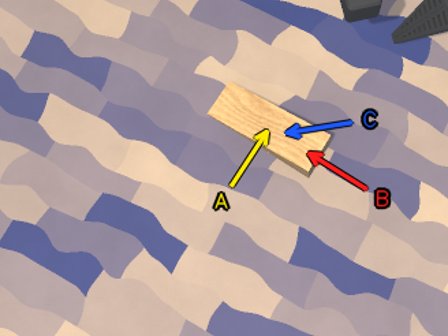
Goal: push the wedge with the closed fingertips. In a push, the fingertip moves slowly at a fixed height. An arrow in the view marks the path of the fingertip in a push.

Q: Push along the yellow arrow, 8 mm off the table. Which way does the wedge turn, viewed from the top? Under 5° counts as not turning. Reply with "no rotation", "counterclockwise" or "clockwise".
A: clockwise
